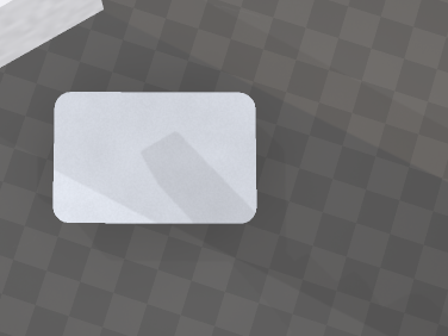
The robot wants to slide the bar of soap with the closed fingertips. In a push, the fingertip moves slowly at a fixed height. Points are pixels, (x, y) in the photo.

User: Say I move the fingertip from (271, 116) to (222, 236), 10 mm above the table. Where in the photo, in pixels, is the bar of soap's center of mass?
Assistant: (154, 157)

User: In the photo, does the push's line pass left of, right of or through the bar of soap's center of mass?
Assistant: Right of it

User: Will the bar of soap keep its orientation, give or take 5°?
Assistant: No
